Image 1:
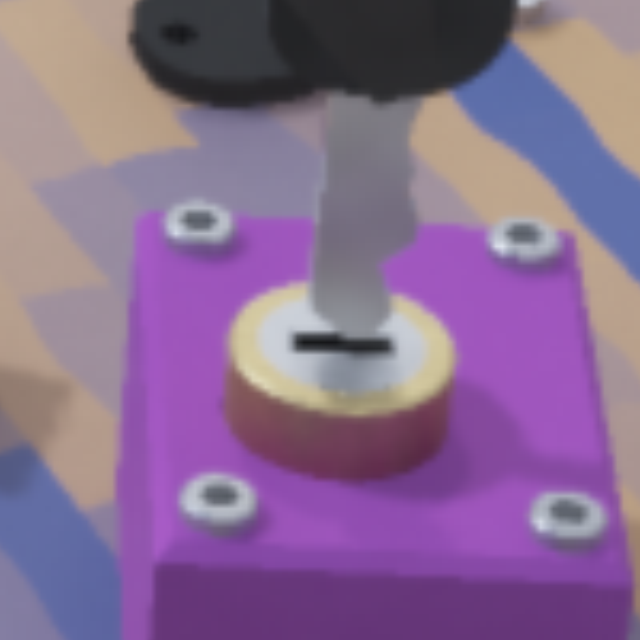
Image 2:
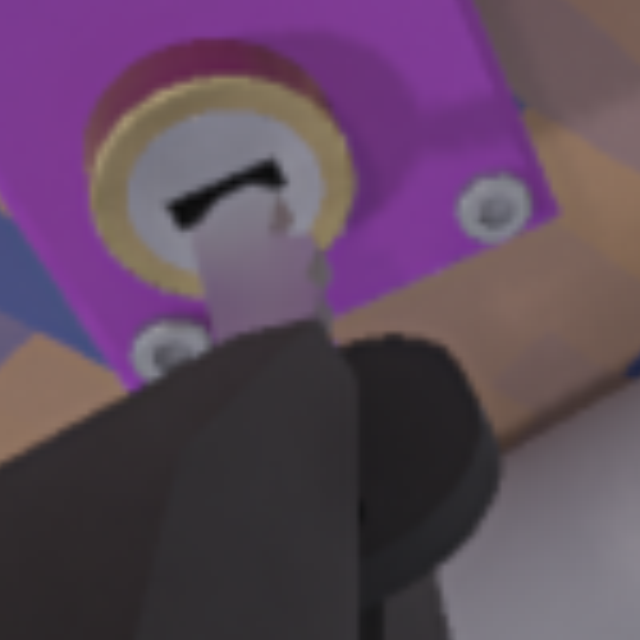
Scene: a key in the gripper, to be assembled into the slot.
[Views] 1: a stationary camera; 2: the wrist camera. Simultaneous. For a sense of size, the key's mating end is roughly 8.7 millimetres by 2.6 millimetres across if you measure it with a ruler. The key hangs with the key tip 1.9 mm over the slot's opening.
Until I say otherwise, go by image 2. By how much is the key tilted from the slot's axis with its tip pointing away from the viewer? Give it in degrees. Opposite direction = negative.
0
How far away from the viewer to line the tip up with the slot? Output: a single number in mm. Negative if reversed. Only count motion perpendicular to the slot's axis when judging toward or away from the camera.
0
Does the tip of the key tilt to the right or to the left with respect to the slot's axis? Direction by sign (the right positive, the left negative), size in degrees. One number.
0
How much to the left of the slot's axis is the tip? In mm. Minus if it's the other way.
-1
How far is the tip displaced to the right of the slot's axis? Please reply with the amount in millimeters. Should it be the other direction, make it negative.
+1
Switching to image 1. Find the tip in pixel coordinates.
[355, 329]
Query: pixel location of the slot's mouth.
[342, 343]
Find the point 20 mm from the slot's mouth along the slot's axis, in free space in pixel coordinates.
[361, 154]
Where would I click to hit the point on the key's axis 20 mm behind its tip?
[375, 139]
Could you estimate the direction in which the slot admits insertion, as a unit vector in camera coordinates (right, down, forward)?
[-0.01, 0.87, 0.50]
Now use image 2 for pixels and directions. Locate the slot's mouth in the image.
[226, 194]
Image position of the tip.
[244, 204]
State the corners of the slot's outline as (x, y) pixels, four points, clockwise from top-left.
[162, 203], [273, 155], [289, 185], [180, 232]
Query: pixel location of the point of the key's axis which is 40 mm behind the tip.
[340, 518]
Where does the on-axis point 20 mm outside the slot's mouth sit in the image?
[266, 329]
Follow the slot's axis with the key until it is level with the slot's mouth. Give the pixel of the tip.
[241, 193]
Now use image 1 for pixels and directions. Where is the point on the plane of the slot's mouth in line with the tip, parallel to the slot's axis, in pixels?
[354, 347]
